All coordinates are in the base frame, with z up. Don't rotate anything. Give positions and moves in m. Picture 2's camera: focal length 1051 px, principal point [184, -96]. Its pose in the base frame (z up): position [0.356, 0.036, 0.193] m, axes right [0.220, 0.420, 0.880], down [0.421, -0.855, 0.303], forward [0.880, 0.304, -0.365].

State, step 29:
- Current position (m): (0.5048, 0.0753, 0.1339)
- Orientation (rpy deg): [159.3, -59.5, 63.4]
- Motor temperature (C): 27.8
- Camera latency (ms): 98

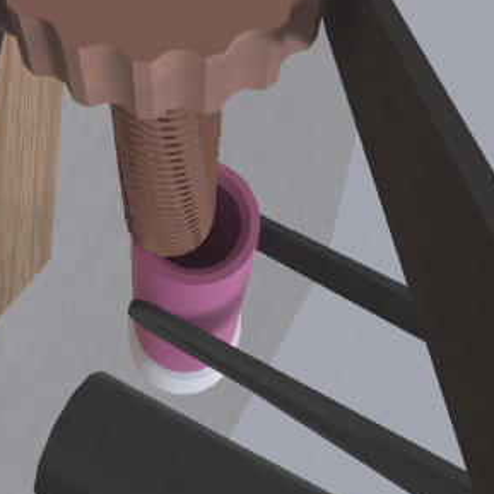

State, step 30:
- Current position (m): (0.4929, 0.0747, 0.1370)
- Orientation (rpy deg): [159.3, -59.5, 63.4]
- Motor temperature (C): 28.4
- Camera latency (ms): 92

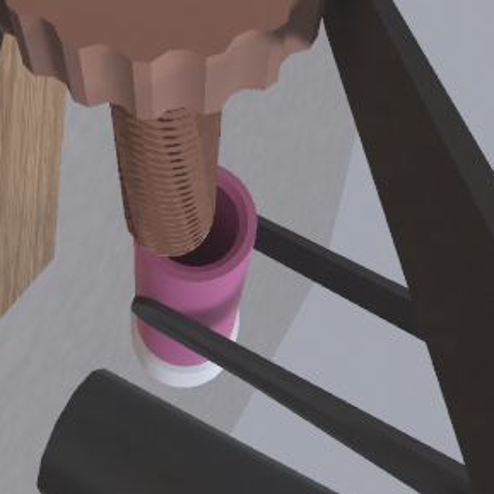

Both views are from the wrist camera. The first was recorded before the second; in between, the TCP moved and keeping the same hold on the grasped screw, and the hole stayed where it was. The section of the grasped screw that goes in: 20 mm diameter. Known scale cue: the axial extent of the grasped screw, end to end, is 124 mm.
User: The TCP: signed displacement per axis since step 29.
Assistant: (-0.0119, -0.0006, 0.0031)
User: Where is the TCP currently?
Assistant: (0.4929, 0.0747, 0.1370)
